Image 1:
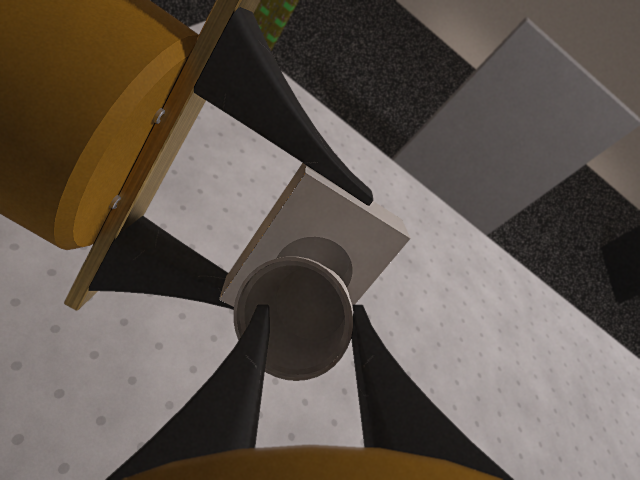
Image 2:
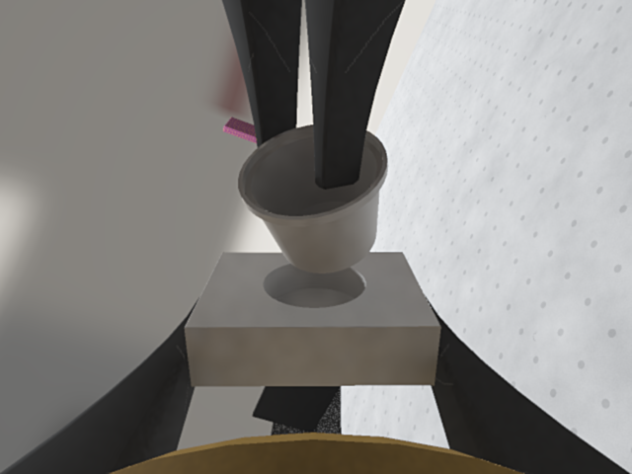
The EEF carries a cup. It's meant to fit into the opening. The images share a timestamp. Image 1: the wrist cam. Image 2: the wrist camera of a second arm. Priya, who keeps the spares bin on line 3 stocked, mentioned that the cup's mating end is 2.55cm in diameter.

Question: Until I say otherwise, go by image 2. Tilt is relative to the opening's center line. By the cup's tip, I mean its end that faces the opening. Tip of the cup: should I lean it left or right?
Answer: Left.

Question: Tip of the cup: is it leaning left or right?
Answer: Right.

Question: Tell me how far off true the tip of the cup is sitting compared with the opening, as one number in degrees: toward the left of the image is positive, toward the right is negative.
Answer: -10°

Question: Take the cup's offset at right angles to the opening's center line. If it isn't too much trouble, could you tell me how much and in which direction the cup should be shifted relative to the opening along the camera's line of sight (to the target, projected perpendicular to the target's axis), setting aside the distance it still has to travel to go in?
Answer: 2 mm toward the camera

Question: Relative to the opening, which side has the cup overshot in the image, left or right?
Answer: Right

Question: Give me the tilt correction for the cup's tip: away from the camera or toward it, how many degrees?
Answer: Toward the camera, 26°

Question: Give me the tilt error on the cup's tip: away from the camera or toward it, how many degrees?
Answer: Away from the camera, 26°

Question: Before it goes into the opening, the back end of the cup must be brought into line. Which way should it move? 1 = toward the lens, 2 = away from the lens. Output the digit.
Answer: 2
